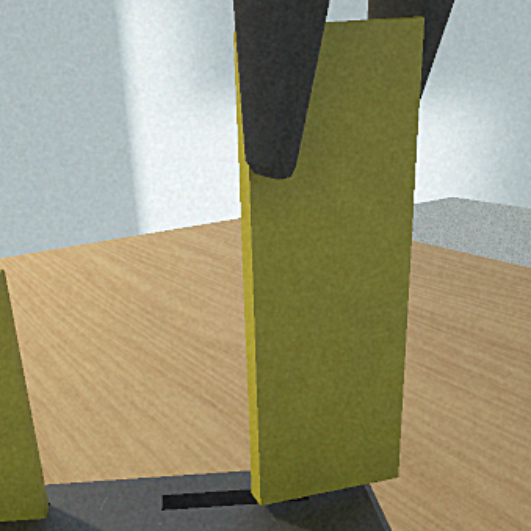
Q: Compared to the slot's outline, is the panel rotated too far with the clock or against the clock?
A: against

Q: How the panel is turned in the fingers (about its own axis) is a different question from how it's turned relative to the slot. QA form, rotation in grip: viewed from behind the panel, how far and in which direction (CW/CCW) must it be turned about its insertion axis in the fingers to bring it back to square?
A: 27.2° CCW

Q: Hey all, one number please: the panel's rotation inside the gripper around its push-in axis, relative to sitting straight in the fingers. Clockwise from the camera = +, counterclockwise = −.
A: 27.2°

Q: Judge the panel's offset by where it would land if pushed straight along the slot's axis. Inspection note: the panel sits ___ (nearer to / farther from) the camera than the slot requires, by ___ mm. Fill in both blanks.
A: Farther from, 1.7 mm

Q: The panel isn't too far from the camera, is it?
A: Yes, it is.

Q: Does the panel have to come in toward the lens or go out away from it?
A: in

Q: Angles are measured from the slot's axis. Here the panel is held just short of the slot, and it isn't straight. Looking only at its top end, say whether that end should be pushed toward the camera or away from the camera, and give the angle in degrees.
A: Toward the camera, 2.1°

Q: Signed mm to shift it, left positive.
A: 13.6 mm

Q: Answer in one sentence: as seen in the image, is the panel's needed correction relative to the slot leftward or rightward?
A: Its needed correction is leftward.

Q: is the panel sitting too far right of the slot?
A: yes
